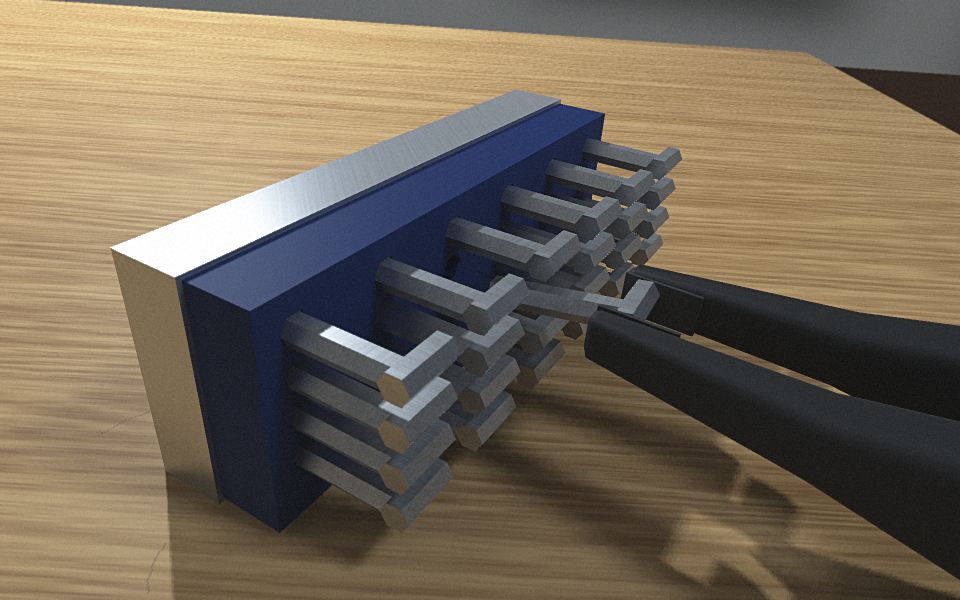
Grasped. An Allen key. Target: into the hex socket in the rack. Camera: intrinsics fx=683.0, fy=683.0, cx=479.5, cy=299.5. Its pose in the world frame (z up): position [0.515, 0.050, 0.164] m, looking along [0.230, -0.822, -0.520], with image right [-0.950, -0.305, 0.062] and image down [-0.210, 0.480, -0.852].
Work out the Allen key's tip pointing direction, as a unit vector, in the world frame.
[0.97, -0.19, -0.13]
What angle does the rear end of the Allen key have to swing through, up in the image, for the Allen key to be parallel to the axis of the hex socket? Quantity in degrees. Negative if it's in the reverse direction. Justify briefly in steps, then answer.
Tip at (492, 289)
30 mm back along its center line: (583, 307)
If it were straight, that would be at (580, 321)
The difference has a component of 13.7 px up in the image
At about 3.41 px/mm, that's 13.7 / 3.41 = 4.0 mm
Its rear end leans asin(4.0 / 30) = 8° that way, so its tip points down in the image
Answer: -8
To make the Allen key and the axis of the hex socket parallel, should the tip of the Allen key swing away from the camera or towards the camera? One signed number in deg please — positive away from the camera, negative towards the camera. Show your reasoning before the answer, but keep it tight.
Tip at (492, 289)
30 mm back along its center line: (583, 307)
If it were straight, that would be at (580, 321)
The difference has a component of 0.9 px towards the camera
At about 0.97 px/mm, that's 0.9 / 0.97 = 0.9 mm
Its rear end leans asin(0.9 / 30) = 2° that way, so its tip points away from the camera
Answer: -2
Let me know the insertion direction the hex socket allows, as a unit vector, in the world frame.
[0.97, -0.24, 0.00]
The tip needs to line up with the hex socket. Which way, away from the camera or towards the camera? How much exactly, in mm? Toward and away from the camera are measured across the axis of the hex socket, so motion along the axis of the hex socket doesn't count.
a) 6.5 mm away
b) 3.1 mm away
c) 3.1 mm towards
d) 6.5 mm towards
b
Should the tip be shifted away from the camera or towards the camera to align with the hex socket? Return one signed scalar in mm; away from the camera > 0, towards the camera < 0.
3.1
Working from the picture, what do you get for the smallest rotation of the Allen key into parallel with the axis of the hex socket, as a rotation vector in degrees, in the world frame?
[-2, -7, -3]
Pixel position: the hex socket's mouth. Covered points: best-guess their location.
(452, 268)
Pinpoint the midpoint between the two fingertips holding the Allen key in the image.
(609, 306)
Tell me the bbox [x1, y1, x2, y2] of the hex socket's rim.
[444, 255, 459, 281]
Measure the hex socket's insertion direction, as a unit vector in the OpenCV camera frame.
[-0.85, -0.32, 0.42]
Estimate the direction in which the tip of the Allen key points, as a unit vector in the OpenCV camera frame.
[-0.88, -0.18, 0.45]
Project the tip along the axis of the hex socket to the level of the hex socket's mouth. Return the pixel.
(446, 272)
